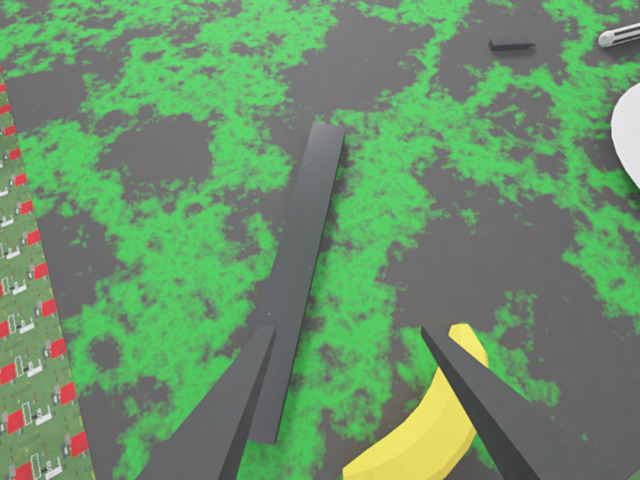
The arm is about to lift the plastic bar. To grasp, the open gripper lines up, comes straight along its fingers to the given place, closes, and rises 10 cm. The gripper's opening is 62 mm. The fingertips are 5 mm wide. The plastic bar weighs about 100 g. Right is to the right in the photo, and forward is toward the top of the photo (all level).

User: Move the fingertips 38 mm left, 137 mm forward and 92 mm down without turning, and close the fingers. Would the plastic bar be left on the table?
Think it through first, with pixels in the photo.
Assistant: Open fingertips: (254, 187) and (327, 186)
Their height above the table: 10 mm
Way in: a finger hits the plastic bar at (331, 189).
Answer: Yes.
